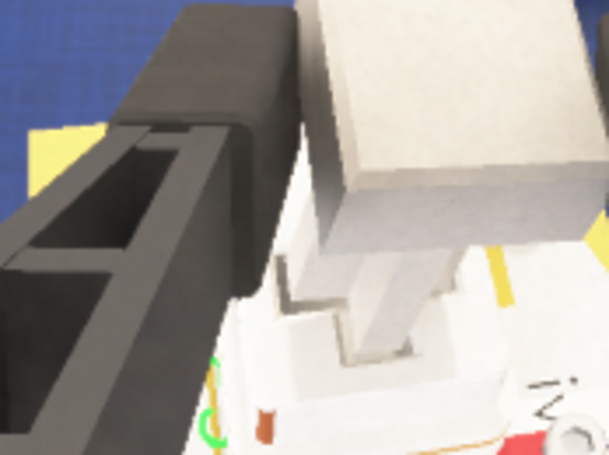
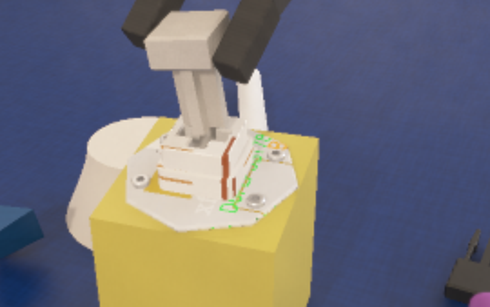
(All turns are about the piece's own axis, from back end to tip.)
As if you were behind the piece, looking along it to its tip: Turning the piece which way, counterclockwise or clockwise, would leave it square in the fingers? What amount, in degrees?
clockwise, 12 deg
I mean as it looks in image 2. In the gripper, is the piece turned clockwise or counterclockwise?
counterclockwise
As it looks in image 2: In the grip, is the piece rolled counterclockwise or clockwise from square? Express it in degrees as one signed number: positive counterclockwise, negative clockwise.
12
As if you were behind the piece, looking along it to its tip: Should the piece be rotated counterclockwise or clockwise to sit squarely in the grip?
clockwise
